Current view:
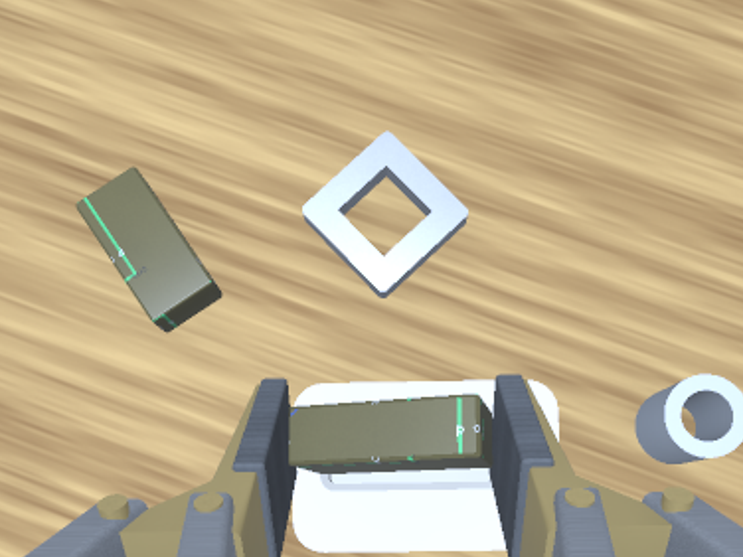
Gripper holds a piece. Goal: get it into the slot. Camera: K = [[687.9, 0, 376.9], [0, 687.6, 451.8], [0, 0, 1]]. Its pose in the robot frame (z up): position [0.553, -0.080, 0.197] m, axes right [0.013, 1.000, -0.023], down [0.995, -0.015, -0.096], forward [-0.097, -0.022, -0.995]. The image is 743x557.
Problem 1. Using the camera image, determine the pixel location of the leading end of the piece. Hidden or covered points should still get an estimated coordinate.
(404, 444)
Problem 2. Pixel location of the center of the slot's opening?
(411, 453)
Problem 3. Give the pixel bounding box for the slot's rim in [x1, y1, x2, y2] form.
[327, 423, 496, 483]
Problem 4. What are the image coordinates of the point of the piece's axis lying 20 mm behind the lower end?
(379, 430)
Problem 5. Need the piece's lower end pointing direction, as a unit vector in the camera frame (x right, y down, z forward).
[0.29, 0.13, 0.95]
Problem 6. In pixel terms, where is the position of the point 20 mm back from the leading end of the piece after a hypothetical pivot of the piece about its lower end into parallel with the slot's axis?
(405, 433)
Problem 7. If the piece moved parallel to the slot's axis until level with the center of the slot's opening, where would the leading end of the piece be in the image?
(403, 452)
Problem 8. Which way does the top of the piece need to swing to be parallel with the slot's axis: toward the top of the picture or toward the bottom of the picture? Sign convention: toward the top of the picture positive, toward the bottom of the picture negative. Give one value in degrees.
-2
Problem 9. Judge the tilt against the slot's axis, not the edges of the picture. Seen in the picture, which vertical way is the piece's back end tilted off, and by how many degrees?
Up, 2°
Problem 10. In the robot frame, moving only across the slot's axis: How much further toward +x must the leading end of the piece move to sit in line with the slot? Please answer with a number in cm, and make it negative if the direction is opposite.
0.0
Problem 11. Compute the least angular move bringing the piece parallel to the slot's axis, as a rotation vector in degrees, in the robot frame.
[-16, 3, 0]
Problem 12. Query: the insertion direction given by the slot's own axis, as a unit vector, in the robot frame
[0.00, 0.00, -1.00]
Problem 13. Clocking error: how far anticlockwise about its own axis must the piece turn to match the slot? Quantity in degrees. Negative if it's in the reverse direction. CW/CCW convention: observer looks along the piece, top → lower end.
0
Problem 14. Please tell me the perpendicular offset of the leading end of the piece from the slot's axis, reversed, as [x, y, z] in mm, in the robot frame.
[0.3, 2.2, 0.0]
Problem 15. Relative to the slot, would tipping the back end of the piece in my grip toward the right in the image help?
Yes
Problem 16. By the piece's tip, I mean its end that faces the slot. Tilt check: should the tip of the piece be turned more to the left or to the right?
left
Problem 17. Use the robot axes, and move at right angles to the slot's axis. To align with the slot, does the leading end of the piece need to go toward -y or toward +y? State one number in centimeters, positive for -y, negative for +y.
-0.2
